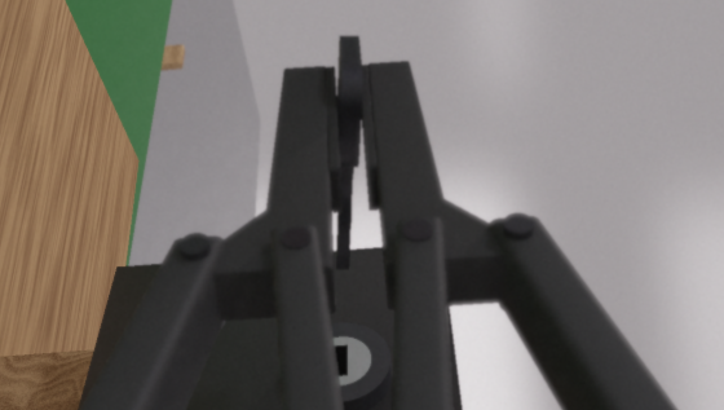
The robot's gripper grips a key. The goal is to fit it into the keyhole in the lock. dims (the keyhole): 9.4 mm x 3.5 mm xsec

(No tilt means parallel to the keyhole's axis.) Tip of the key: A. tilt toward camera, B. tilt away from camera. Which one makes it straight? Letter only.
B
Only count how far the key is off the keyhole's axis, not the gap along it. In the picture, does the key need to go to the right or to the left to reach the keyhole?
It needs to go to the left.
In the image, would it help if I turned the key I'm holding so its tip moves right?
Yes
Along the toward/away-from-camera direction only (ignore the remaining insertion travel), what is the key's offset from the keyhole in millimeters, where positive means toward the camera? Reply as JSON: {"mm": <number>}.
{"mm": 1.7}
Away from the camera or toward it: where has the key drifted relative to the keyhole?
Toward it
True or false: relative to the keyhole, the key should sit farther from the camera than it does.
True
